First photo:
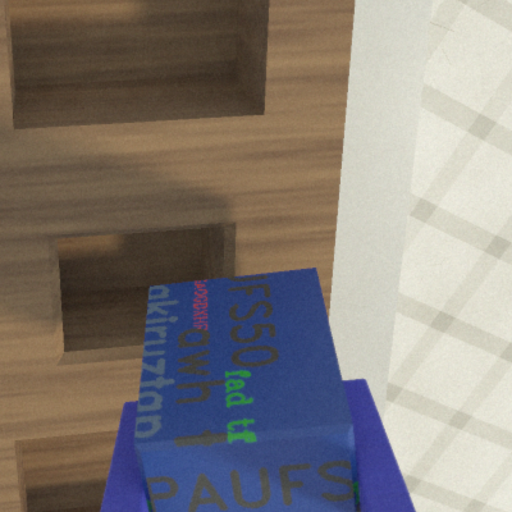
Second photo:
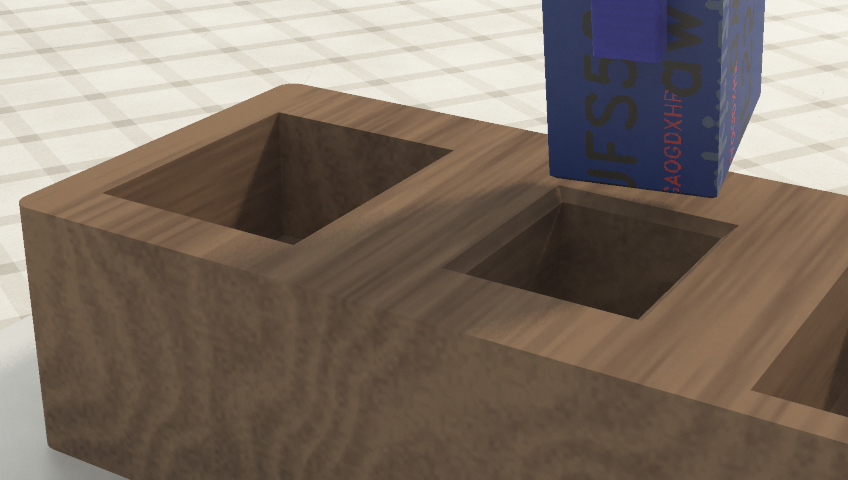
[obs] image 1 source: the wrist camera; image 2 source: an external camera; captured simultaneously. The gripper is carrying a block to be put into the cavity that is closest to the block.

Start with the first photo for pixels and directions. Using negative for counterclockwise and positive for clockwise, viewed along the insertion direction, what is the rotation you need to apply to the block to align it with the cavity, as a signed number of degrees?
+9°
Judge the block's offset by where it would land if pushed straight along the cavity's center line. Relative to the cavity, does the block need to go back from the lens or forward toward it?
Forward toward the lens, 6.6 mm.
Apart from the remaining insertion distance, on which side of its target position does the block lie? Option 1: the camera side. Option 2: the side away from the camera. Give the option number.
2
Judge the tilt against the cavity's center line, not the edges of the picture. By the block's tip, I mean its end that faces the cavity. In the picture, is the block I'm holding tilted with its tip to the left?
No
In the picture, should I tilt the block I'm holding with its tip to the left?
Yes
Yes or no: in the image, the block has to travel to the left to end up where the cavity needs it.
Yes
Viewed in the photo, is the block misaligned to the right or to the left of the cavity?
Right
